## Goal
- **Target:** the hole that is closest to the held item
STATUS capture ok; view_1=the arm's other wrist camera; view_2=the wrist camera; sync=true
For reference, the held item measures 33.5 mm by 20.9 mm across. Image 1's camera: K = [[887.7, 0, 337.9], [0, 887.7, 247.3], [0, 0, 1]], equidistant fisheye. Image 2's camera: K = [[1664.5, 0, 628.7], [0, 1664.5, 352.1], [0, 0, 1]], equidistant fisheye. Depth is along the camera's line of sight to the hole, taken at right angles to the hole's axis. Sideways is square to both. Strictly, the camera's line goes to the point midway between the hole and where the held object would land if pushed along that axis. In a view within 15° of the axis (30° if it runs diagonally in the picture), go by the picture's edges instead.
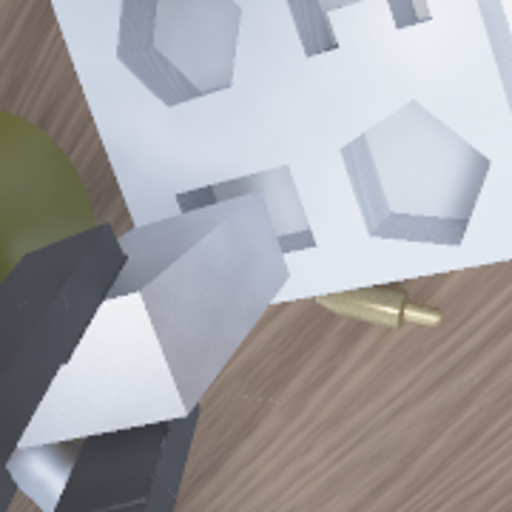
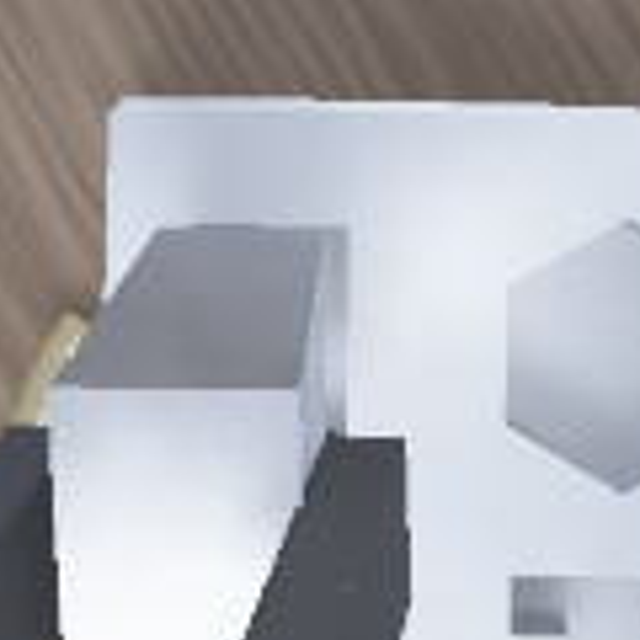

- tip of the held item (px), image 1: (209, 252)
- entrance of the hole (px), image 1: (243, 220)
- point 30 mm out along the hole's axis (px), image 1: (185, 266)
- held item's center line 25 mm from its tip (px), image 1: (172, 285)
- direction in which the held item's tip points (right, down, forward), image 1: [0.17, -0.27, 0.95]
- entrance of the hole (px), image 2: (269, 350)
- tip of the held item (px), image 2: (243, 357)
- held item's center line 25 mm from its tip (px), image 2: (226, 416)
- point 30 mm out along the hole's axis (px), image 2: (239, 362)
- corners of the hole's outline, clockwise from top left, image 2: (194, 224), (350, 226), (346, 476), (191, 472)
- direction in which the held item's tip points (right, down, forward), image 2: [-0.14, -0.26, 0.96]
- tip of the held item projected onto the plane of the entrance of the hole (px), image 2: (261, 350)
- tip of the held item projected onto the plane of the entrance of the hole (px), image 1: (245, 223)

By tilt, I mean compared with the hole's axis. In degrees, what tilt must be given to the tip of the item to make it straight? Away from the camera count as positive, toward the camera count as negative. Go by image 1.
-12°

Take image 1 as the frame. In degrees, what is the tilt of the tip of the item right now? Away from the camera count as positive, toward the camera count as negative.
+12°
